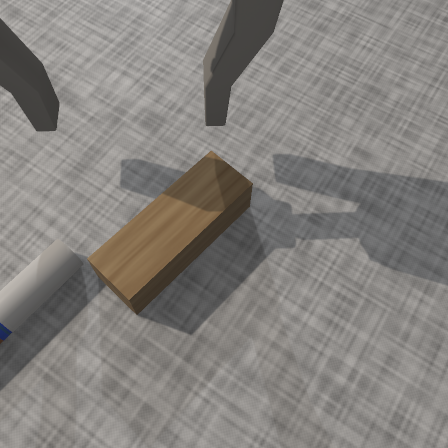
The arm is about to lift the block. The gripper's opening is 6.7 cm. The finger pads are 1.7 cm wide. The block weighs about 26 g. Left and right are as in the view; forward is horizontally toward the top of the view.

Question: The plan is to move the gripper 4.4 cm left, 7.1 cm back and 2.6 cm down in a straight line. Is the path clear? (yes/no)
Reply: no
